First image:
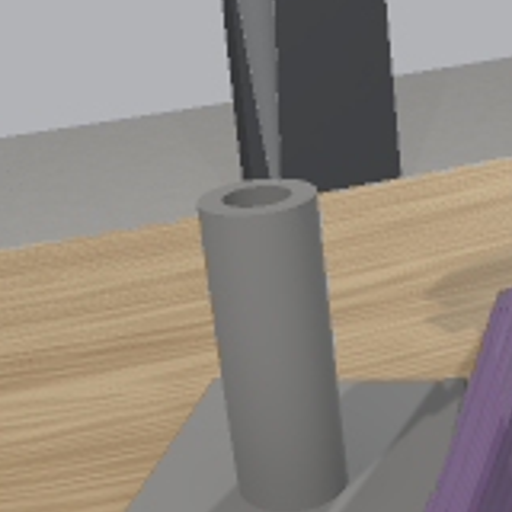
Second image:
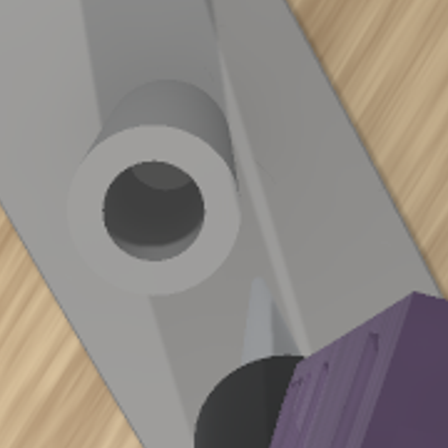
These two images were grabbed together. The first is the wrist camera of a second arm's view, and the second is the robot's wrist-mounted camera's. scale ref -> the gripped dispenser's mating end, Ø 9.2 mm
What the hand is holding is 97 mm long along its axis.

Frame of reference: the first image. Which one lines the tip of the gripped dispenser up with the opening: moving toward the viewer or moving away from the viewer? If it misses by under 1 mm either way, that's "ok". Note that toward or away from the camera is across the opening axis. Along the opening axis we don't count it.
away
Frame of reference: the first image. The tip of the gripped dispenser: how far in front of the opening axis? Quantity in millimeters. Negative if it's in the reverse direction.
16
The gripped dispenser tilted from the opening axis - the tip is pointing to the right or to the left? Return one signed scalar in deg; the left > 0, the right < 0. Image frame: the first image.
0
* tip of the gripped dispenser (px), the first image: (275, 181)
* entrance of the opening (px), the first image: (256, 196)
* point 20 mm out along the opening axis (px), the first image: (245, 95)
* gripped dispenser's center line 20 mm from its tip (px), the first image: (263, 71)
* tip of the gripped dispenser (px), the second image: (258, 284)
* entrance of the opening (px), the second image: (153, 211)
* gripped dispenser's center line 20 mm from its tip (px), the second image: (266, 328)
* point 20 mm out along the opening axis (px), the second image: (146, 245)
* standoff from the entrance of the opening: 7 mm
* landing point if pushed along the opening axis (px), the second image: (256, 270)
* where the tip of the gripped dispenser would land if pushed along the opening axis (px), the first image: (280, 218)
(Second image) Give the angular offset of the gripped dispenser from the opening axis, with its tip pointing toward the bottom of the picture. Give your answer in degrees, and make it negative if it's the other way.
0
